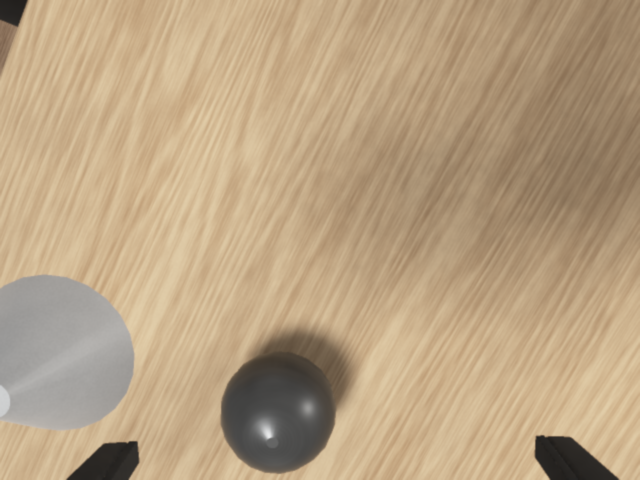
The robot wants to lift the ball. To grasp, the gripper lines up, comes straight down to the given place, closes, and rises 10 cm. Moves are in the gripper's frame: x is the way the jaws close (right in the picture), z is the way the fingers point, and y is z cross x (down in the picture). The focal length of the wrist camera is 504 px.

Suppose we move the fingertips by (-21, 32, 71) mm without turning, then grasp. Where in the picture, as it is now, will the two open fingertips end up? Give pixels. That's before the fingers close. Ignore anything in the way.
(161, 417) and (386, 413)

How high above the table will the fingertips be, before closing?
38 mm

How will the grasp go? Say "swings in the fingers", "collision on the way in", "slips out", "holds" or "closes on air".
slips out

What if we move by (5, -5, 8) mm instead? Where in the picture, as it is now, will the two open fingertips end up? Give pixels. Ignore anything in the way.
(173, 408) and (543, 403)

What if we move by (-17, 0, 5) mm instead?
(66, 438) and (440, 433)
